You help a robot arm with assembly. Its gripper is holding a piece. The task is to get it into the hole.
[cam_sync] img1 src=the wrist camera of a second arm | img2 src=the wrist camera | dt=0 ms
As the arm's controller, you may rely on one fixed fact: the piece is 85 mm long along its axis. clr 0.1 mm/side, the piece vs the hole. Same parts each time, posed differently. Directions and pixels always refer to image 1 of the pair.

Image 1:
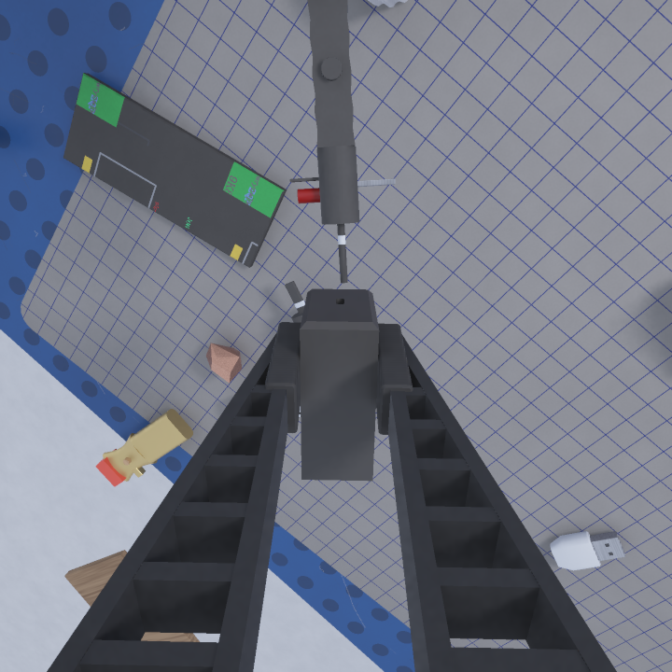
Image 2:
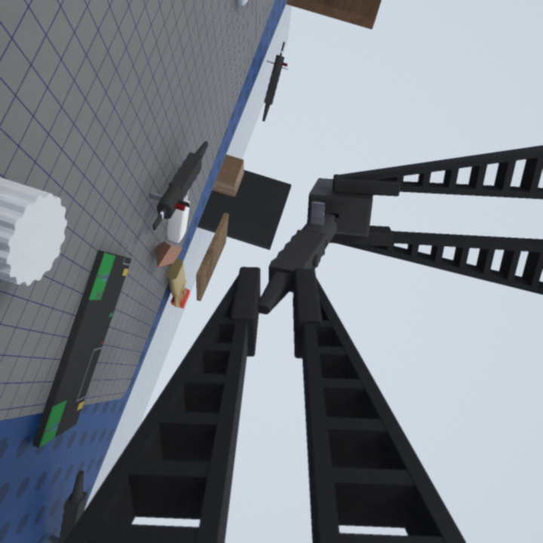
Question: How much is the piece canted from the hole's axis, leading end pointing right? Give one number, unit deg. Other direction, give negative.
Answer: +4.3
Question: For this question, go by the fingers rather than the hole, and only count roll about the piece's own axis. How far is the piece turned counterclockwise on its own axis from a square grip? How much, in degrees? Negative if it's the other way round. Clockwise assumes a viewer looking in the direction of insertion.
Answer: +0.8
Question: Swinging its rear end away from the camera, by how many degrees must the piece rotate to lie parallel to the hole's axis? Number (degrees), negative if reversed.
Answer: -7.8
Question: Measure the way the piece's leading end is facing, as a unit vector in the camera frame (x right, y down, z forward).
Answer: [0.06, 0.97, 0.23]

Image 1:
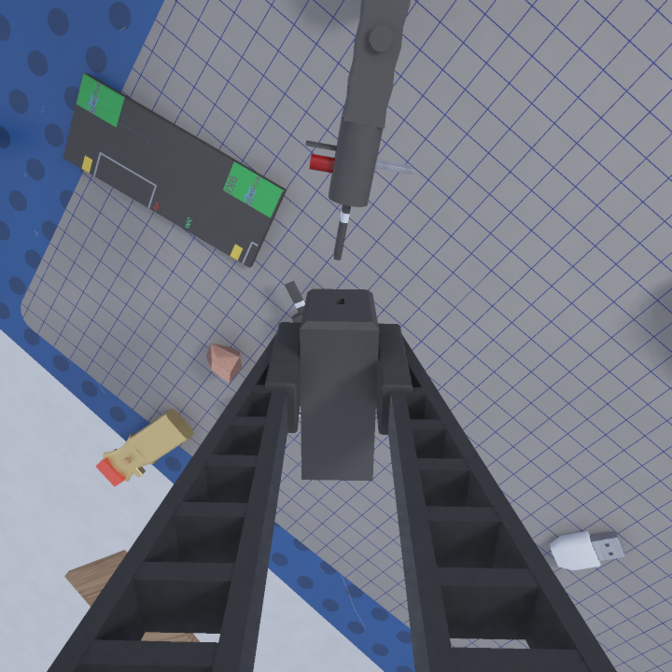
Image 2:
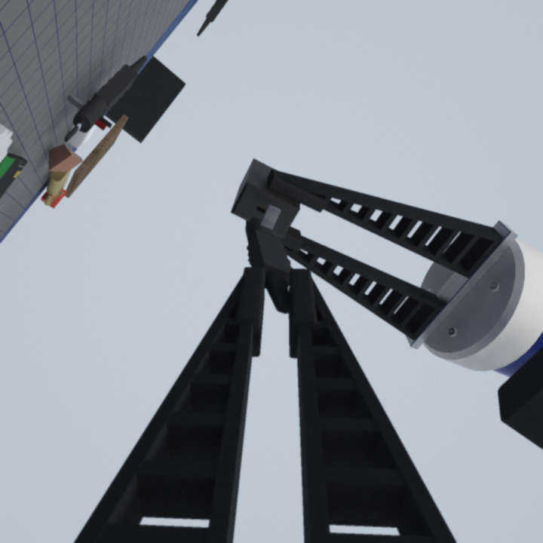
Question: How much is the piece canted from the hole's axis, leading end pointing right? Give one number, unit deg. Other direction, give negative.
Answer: -9.4
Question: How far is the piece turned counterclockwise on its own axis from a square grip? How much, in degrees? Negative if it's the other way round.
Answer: -22.6
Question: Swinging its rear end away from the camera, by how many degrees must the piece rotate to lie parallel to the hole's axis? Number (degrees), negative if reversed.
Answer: +6.4
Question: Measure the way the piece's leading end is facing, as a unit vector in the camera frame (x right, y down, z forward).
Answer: [-0.17, 0.87, 0.46]

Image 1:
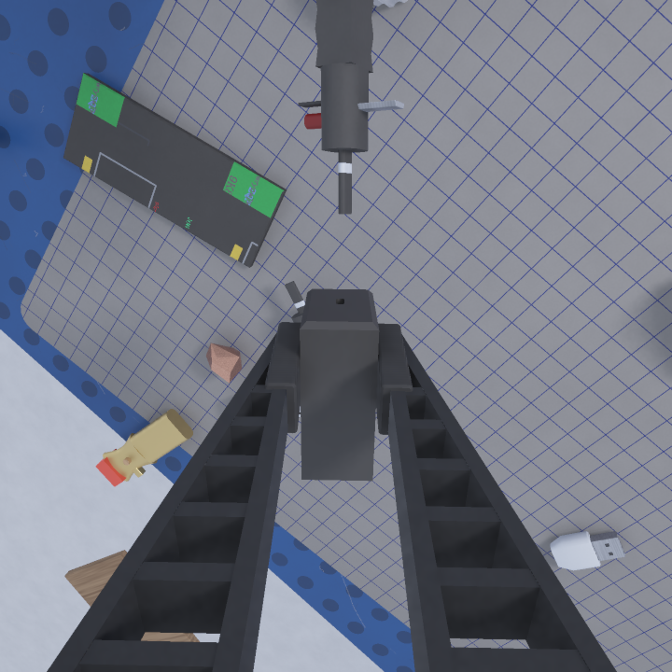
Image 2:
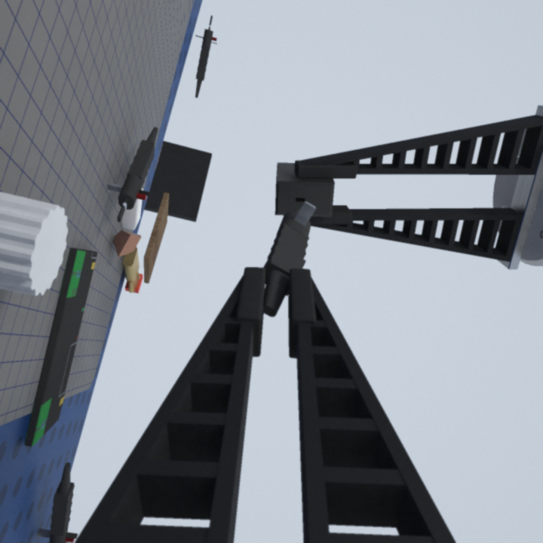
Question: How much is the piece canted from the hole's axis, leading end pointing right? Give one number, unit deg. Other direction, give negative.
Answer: +1.0
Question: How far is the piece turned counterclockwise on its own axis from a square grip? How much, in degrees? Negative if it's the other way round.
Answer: -26.8
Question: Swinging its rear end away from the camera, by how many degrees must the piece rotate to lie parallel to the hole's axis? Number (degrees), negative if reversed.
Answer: -7.6
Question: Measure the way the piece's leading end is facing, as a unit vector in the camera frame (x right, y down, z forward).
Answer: [0.01, 0.97, 0.23]

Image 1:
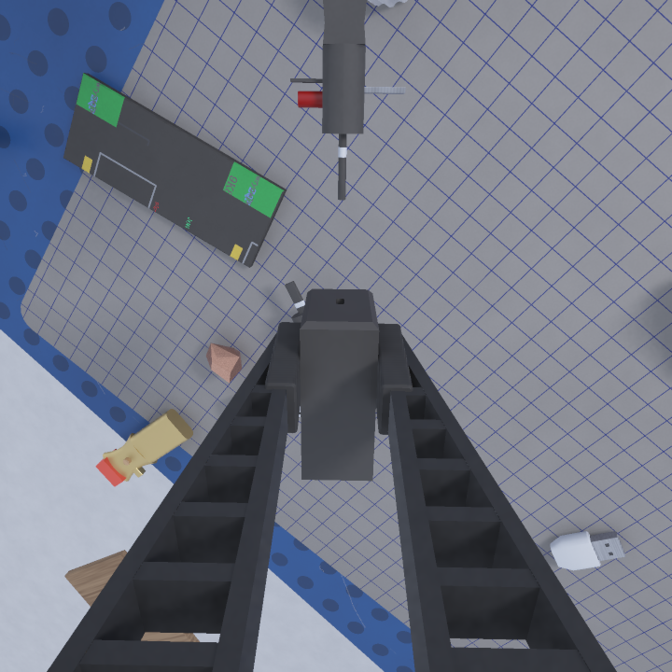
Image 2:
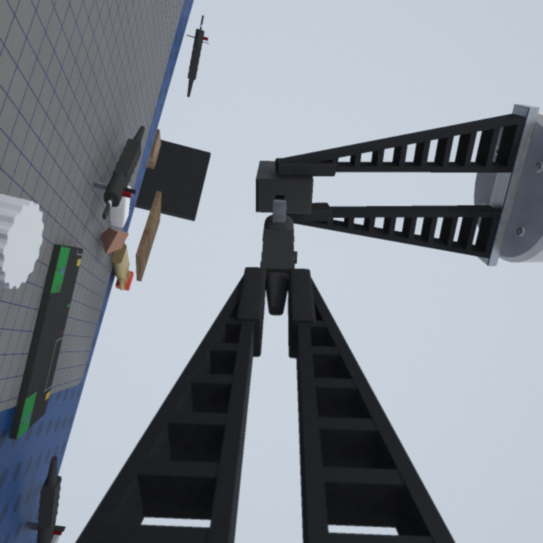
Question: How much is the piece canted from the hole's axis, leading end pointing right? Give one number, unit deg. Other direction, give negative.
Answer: 0.0
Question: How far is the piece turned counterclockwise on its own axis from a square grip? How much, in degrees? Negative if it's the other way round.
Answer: 0.0
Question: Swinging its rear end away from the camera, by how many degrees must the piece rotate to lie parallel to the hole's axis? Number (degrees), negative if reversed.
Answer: 0.0
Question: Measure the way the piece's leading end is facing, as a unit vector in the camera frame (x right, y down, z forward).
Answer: [-0.01, 0.93, 0.36]
